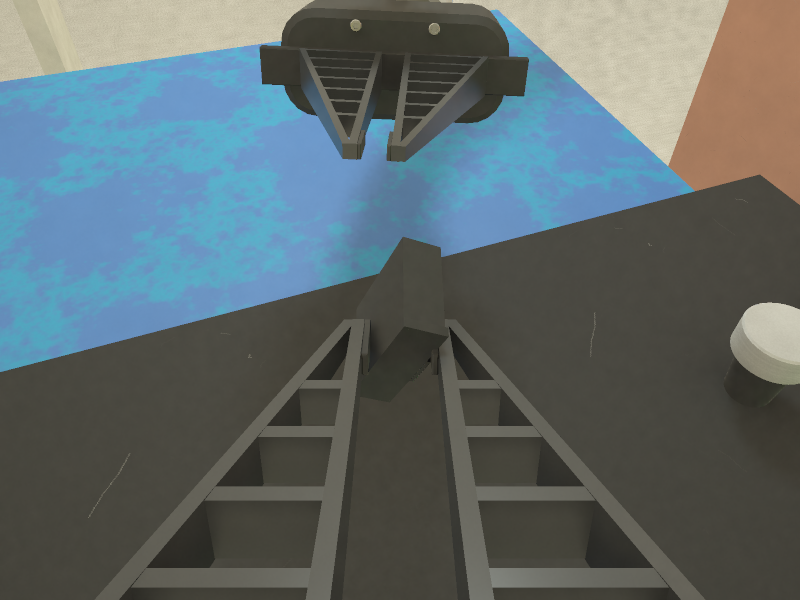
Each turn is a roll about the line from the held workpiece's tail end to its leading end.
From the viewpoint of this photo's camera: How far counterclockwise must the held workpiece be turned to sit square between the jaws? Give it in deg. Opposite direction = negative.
23.3
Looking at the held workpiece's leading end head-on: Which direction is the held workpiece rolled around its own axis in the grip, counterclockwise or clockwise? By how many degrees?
Counterclockwise, 23.3 degrees
